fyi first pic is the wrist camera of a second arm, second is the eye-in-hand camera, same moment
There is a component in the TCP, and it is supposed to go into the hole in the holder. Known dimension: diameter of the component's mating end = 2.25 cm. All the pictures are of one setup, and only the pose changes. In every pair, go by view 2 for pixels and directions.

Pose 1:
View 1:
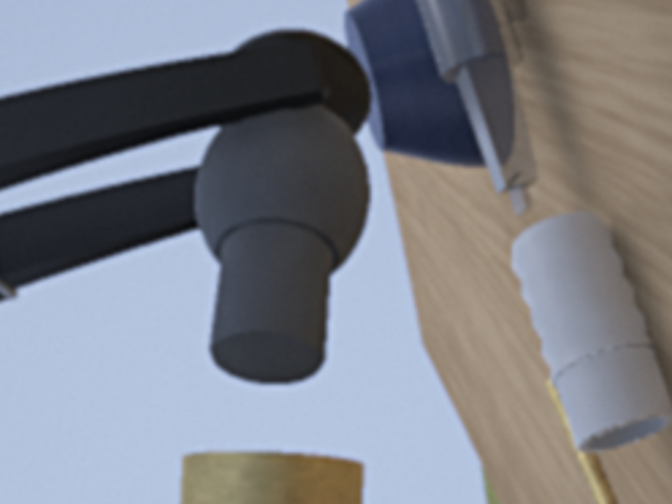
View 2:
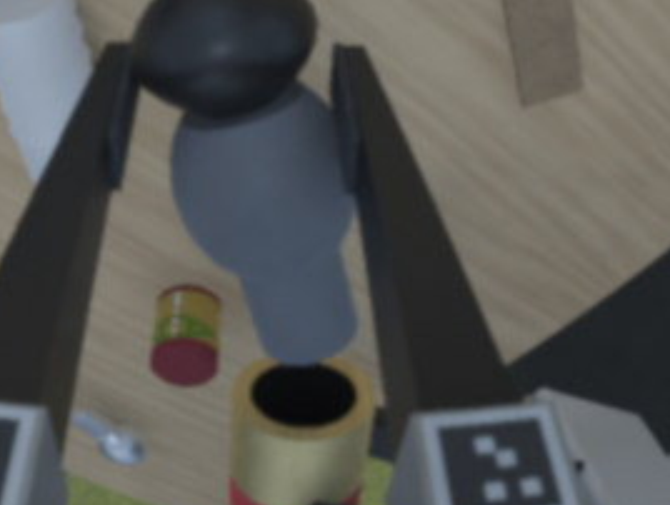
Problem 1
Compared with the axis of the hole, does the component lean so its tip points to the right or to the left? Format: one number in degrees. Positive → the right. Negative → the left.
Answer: +16
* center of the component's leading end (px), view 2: (310, 334)

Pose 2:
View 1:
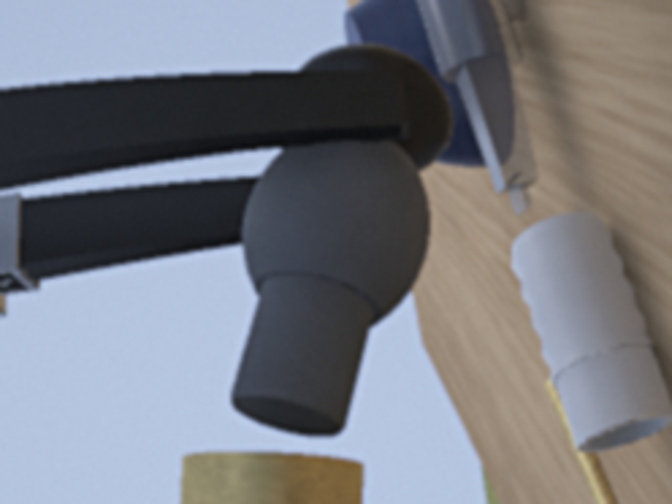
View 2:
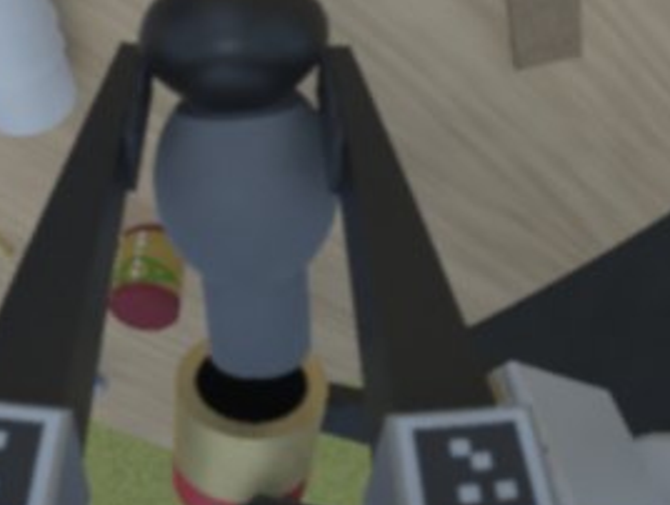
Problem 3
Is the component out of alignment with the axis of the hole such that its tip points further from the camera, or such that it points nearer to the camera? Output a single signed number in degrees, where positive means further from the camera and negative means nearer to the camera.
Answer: -11
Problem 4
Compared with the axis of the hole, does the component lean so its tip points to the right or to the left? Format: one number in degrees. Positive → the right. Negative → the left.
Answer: +10
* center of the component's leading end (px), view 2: (260, 350)

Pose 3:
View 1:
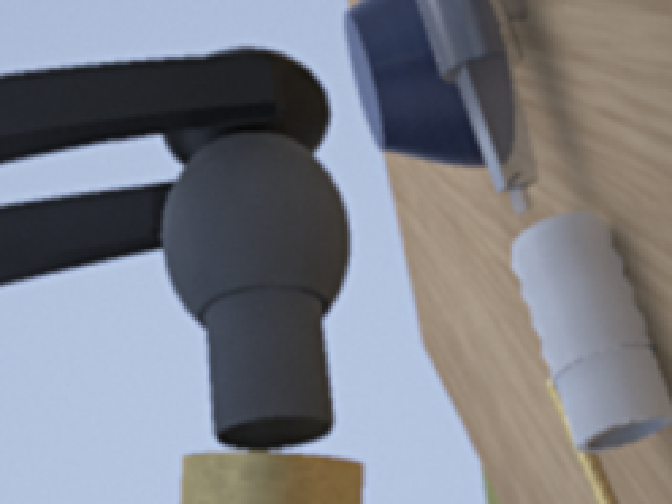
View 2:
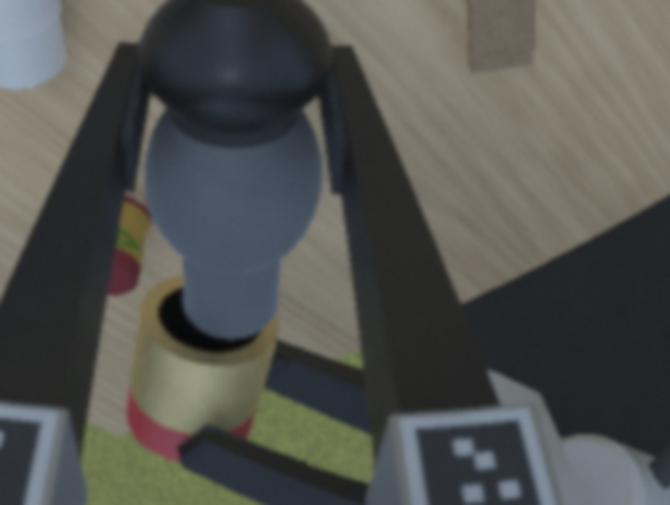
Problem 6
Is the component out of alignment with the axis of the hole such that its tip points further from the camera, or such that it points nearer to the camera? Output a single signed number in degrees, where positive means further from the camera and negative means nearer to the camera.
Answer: +9
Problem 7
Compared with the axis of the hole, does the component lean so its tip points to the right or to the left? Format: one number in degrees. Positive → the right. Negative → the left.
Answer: +7
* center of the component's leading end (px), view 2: (230, 304)

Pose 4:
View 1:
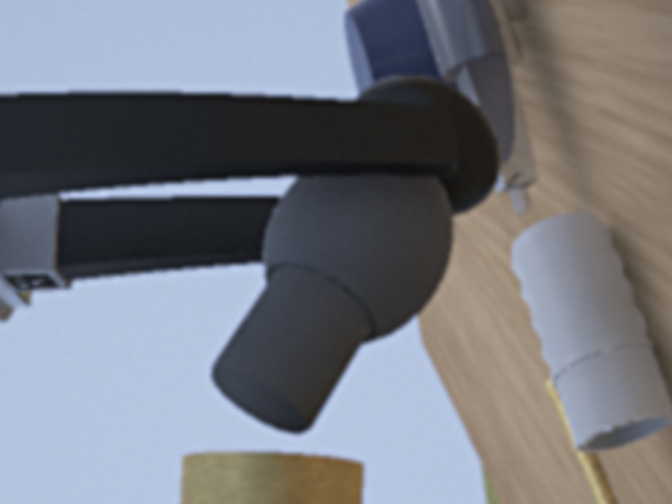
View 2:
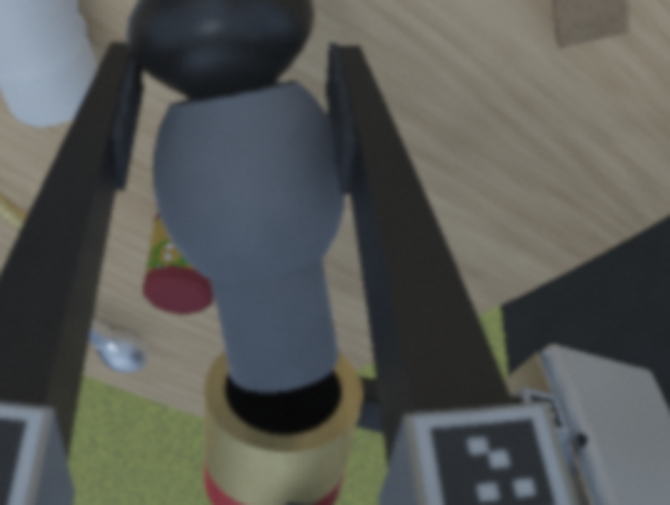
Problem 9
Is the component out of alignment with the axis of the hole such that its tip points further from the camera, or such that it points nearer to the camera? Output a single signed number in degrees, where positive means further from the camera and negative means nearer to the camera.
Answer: -26
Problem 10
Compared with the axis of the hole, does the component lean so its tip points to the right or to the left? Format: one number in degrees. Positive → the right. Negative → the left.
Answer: +15
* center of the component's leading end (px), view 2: (285, 368)

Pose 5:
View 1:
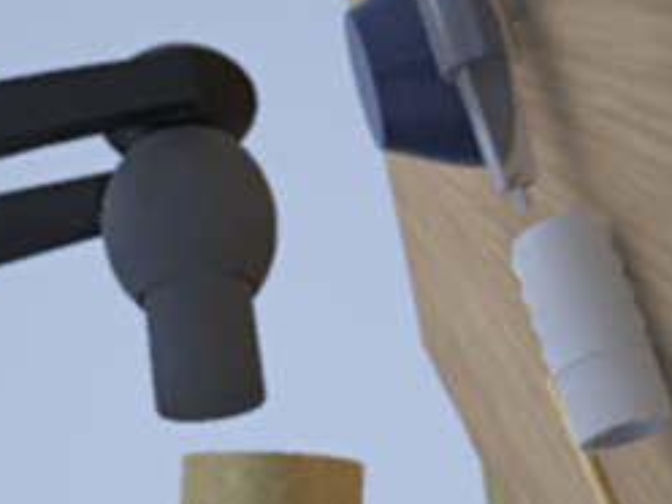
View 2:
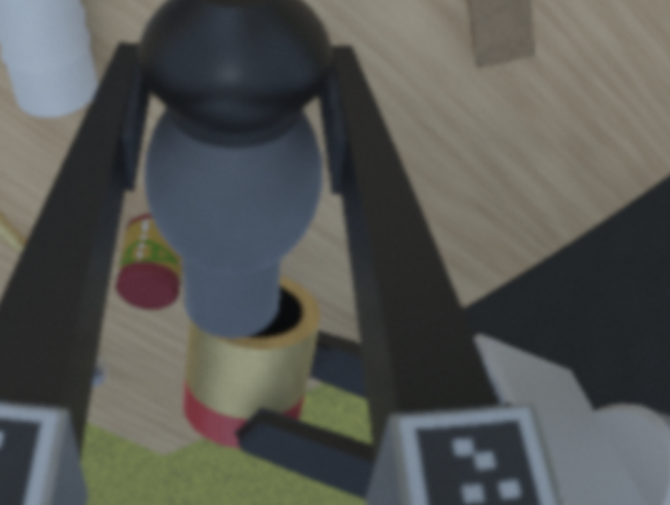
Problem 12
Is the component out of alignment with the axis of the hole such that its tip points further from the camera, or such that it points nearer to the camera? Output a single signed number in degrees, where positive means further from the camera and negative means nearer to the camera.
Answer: +11
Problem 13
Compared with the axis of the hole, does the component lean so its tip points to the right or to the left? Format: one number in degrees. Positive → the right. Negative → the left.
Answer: +3
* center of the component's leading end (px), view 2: (230, 304)

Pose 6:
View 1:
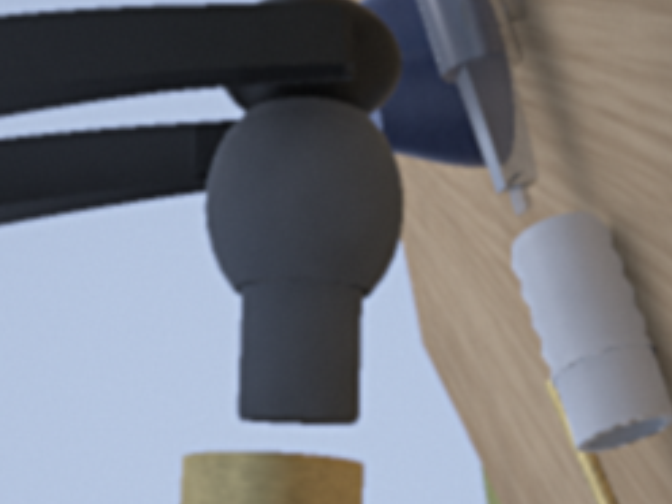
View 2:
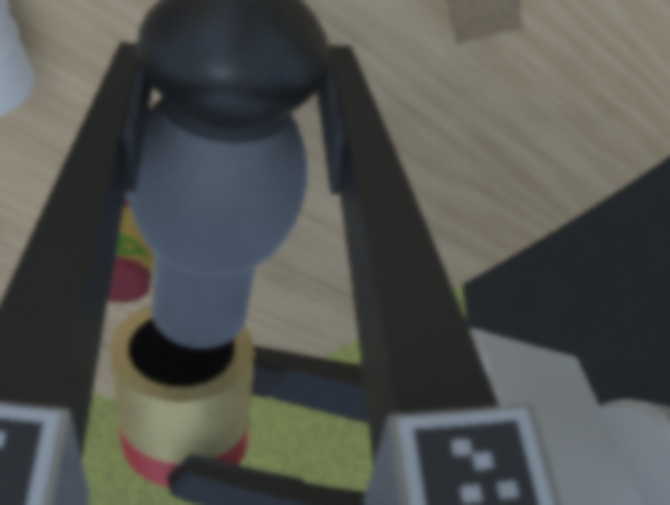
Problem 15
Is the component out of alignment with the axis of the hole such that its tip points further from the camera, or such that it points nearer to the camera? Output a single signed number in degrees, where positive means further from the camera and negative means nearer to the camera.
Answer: 0
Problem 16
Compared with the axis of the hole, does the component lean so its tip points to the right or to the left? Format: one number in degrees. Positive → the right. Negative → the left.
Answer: -6
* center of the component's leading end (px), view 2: (198, 314)
